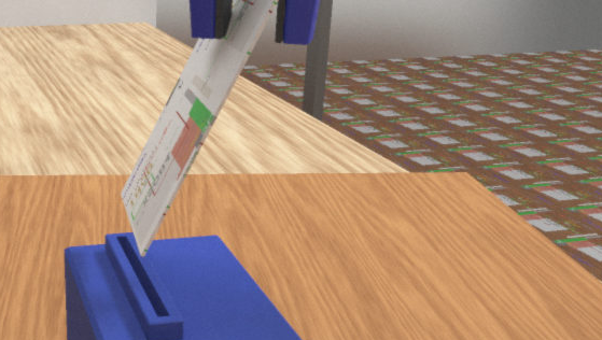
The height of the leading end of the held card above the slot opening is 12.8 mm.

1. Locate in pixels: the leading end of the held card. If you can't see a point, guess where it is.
[130, 222]
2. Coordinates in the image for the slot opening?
[140, 272]
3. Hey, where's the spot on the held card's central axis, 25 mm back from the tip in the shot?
[170, 145]
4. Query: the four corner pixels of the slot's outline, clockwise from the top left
[115, 236], [126, 235], [170, 315], [157, 317]
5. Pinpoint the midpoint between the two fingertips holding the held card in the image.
[252, 37]
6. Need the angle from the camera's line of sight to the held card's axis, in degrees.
76
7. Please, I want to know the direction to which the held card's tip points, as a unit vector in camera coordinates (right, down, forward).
[-0.45, 0.85, 0.28]
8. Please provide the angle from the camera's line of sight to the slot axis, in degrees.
66
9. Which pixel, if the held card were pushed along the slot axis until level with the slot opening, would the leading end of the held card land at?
[130, 263]
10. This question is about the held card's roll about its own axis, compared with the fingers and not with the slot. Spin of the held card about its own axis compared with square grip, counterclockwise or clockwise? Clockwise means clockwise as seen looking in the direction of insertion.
Counterclockwise
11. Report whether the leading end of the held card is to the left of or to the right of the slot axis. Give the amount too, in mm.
2.7 mm left
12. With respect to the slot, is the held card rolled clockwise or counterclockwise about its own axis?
Clockwise
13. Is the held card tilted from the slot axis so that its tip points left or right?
Left
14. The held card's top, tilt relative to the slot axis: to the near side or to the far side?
Far side
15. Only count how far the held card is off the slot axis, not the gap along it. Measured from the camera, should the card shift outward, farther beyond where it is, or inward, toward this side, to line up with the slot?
Inward
